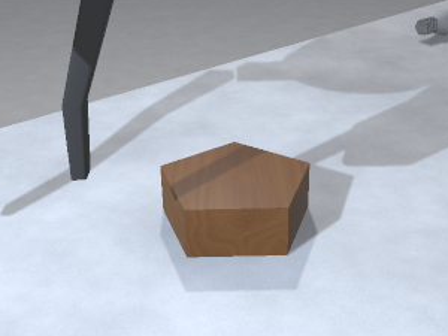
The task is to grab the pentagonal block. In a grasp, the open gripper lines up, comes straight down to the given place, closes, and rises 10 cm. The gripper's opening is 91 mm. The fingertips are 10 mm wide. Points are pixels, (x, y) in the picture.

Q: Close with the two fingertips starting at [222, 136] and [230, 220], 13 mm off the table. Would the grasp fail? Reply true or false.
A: true
